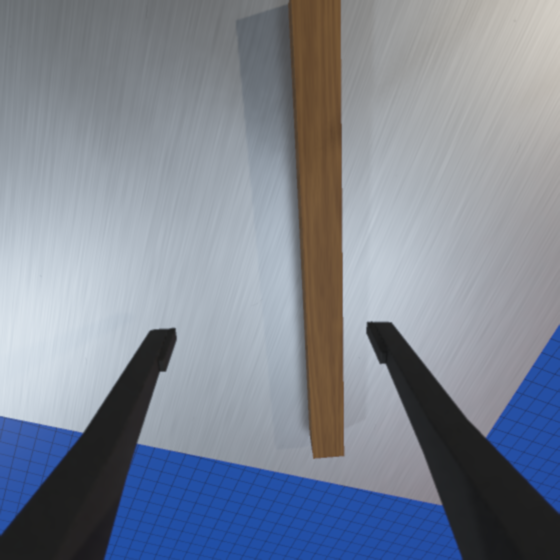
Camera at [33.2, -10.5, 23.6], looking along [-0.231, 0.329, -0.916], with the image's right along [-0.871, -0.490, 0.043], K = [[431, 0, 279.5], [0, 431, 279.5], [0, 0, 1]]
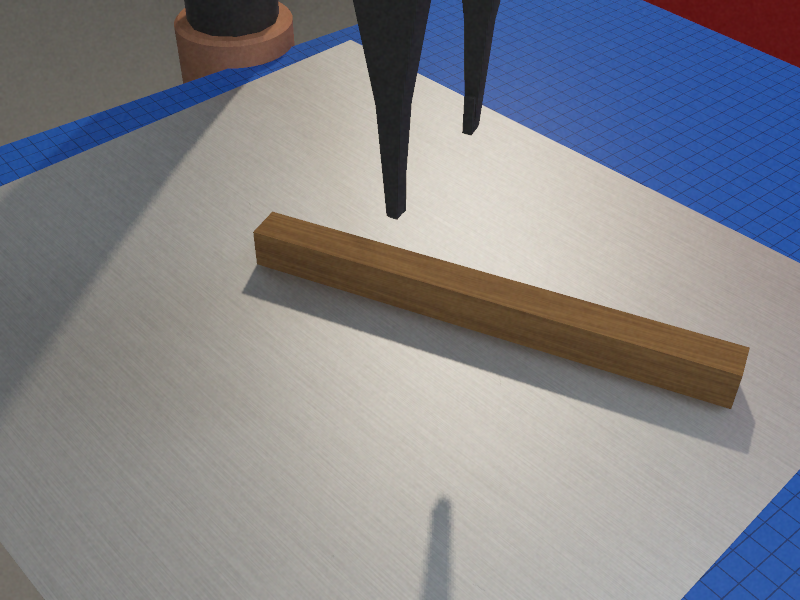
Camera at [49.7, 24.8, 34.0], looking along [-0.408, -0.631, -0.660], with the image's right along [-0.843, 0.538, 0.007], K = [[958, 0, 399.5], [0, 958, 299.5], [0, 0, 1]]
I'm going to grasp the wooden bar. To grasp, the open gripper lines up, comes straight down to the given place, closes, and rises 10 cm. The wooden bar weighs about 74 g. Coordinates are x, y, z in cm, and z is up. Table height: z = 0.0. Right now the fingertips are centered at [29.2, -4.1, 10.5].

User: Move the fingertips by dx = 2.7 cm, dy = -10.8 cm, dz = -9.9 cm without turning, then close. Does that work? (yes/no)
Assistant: yes

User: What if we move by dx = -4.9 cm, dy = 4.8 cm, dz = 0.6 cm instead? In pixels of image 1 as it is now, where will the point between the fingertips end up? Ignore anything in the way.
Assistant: [322, 481]

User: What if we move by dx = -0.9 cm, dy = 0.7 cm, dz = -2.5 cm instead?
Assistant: [281, 320]

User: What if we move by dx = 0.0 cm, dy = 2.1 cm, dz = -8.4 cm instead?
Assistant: [249, 281]

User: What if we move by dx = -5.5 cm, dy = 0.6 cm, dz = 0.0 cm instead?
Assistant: [390, 401]

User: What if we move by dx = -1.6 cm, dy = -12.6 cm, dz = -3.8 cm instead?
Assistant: [488, 8]

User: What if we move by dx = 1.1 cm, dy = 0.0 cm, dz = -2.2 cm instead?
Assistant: [244, 289]

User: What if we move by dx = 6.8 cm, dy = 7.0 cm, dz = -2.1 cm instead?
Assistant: [43, 368]

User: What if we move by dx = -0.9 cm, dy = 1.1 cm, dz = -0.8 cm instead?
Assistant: [277, 351]
